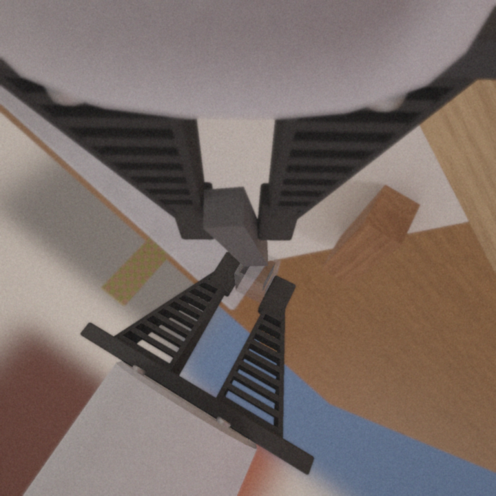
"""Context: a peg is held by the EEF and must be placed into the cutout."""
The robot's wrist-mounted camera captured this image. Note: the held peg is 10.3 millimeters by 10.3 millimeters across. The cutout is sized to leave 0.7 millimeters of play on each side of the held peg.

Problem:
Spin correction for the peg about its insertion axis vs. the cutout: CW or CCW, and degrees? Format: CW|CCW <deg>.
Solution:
CW 27.2
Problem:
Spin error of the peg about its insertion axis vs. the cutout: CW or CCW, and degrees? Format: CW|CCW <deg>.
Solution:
CCW 27.2
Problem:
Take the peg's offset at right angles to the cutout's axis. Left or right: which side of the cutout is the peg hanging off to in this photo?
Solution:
left
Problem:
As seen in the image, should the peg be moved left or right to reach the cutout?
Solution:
Right
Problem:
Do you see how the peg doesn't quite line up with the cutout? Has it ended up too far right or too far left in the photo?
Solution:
It's ended up too far left.
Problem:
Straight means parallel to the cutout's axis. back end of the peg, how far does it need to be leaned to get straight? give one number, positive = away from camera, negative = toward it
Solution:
+14.4°
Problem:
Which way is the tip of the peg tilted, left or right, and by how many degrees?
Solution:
Right, 8.8 degrees
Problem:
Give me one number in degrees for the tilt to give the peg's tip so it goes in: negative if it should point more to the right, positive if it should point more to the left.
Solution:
+8.8°
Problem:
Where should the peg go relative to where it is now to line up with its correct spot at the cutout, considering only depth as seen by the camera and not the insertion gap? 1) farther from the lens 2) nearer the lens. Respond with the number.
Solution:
2
